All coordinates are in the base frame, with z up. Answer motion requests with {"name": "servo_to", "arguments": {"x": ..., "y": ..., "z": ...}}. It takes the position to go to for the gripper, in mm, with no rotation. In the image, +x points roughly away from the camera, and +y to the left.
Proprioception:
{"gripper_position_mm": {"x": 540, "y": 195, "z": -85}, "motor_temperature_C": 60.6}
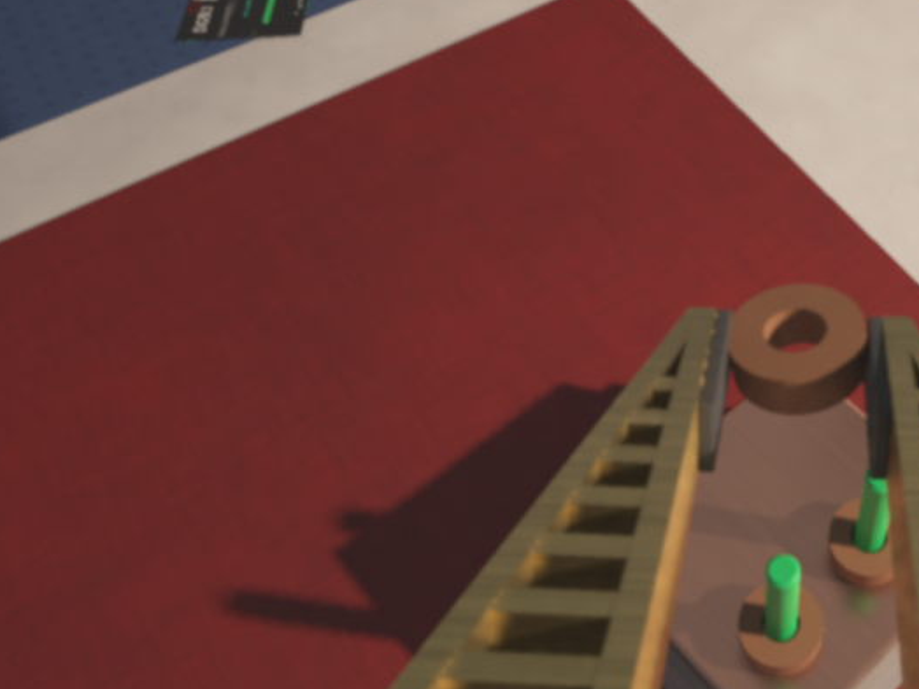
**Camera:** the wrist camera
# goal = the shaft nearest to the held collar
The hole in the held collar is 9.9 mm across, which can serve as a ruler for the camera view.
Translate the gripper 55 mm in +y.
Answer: {"name": "servo_to", "arguments": {"x": 540, "y": 250, "z": -85}}
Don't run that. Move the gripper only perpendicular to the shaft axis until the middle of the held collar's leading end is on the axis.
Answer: {"name": "servo_to", "arguments": {"x": 539, "y": 197, "z": -85}}
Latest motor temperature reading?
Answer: 60.6 C
